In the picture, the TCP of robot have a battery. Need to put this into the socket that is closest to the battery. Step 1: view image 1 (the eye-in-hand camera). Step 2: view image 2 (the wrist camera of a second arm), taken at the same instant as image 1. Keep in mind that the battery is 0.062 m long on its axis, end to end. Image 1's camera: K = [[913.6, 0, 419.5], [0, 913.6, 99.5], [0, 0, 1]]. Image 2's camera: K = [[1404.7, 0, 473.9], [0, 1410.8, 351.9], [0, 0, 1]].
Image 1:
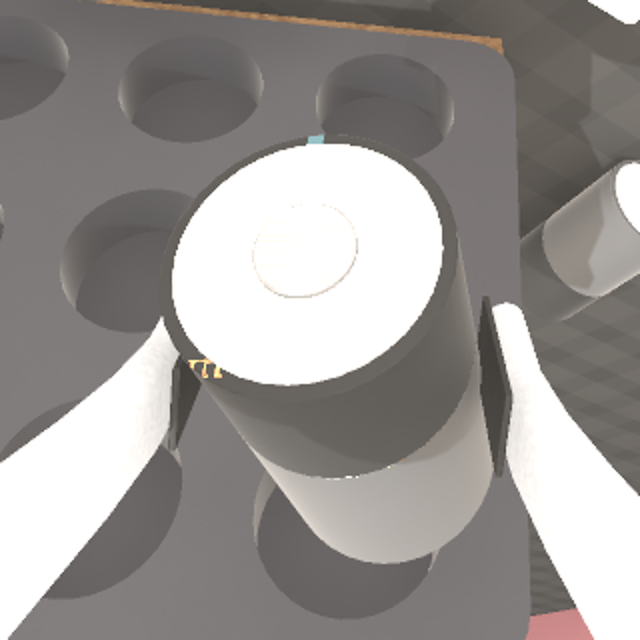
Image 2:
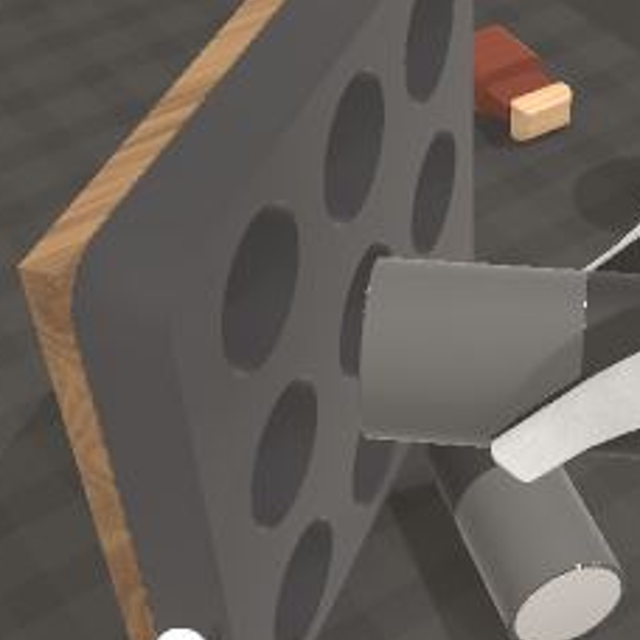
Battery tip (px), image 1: (391, 451)
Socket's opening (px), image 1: (349, 511)
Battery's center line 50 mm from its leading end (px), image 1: (327, 300)
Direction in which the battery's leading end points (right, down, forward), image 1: [0.13, 0.64, 0.76]
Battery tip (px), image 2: (372, 347)
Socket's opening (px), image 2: (262, 289)
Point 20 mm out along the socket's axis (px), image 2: (361, 312)
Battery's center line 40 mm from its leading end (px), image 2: (591, 362)
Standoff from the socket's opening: 24.1 mm
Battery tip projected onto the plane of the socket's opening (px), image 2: (252, 318)
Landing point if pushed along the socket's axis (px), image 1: (380, 496)

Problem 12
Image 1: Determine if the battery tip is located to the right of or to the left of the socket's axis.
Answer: Right

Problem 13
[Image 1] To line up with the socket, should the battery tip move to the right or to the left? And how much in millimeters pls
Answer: Left, 4.8 mm

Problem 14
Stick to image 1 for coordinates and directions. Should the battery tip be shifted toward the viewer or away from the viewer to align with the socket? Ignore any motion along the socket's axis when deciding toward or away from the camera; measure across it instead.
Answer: Toward

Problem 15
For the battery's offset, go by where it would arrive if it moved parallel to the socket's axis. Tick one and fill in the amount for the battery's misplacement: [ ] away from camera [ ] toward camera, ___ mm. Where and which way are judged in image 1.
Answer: Away from camera, 3.5 mm

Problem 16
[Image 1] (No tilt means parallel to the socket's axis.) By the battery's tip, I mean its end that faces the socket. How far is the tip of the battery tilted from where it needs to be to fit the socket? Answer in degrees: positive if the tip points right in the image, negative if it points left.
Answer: +13°

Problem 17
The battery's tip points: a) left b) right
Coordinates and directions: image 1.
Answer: b

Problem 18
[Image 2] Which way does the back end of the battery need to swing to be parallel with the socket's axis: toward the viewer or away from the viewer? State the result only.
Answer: Toward

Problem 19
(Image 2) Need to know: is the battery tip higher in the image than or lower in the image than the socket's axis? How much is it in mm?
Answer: Lower, 5.8 mm

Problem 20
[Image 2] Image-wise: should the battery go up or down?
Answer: Up
